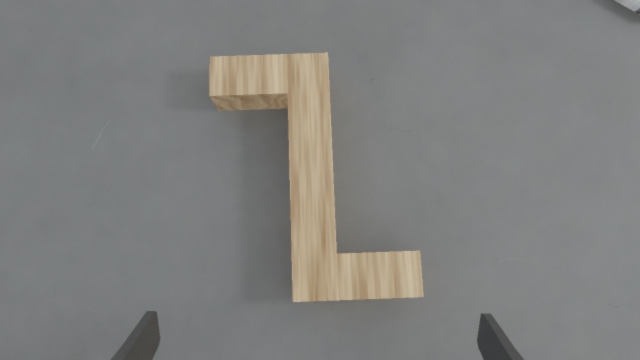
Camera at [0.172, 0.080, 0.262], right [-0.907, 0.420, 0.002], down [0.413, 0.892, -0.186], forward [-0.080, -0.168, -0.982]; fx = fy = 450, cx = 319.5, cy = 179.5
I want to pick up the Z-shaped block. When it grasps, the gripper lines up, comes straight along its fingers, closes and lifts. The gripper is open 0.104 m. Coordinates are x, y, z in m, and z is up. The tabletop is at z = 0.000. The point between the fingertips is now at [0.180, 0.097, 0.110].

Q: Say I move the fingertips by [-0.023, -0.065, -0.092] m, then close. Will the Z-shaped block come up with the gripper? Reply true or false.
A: true

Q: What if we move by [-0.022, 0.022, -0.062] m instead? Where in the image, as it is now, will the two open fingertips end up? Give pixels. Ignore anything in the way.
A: [269, 331] and [497, 333]

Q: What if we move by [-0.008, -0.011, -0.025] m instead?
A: [190, 281] and [461, 283]

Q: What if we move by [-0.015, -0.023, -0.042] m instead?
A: [205, 246] and [449, 248]

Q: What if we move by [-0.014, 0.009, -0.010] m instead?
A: [214, 327] and [516, 329]

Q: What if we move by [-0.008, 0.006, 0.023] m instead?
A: [166, 344] and [546, 347]

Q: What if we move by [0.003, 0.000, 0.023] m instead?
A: [119, 340] and [499, 343]

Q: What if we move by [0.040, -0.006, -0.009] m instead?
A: [53, 357] and [359, 359]

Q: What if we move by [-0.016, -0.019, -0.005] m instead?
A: [188, 251] and [489, 253]
